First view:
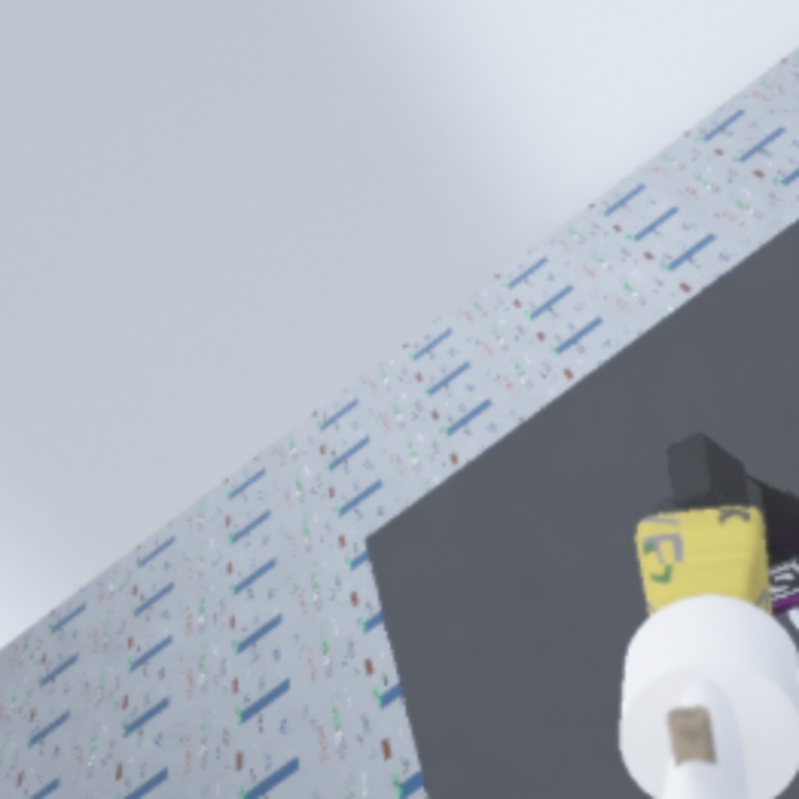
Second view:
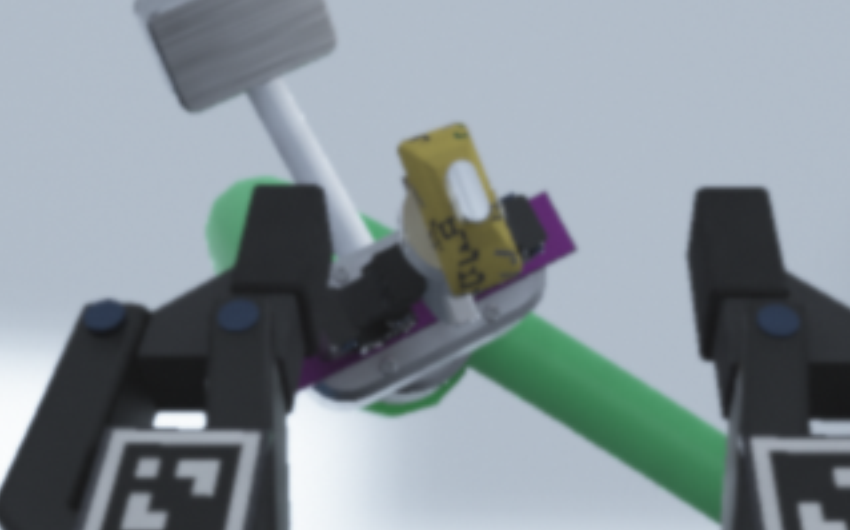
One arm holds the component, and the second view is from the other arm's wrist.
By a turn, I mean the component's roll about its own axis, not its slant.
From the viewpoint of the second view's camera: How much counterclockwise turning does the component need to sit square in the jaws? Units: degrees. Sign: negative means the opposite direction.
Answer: 7
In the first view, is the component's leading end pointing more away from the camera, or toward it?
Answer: away
